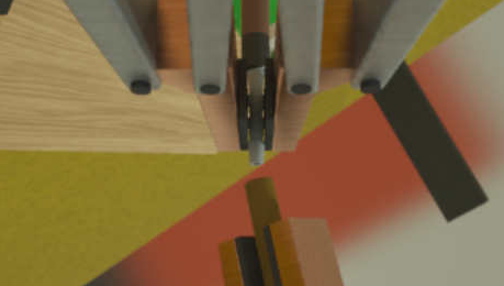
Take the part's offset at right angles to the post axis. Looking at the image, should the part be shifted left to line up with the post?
Yes

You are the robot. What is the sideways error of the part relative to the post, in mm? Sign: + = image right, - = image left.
+0.6 mm

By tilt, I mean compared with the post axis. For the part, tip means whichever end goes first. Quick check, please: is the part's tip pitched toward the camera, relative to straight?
No

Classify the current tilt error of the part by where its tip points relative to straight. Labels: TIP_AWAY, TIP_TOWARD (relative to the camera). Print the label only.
TIP_AWAY

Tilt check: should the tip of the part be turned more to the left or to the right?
right

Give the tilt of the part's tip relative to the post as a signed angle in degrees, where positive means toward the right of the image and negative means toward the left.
-11°
